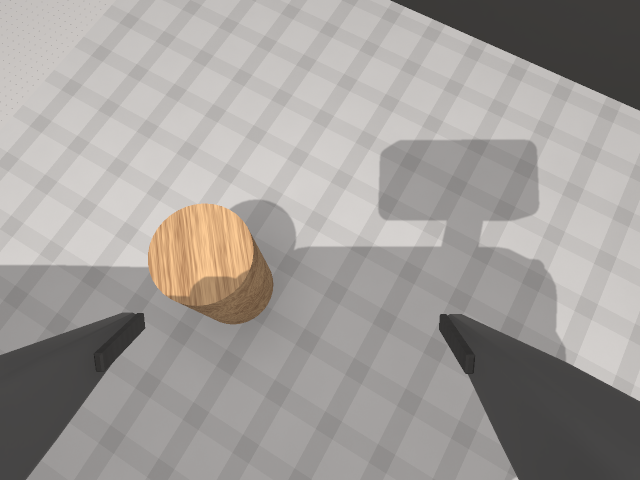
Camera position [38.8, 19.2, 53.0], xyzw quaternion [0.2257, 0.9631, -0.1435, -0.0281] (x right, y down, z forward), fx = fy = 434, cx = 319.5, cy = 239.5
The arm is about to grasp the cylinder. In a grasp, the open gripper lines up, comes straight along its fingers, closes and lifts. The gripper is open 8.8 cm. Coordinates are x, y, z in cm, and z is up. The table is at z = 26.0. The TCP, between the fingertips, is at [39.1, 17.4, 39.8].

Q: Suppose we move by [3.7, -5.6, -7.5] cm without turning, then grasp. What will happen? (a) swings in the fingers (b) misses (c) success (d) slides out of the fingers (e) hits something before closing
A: c
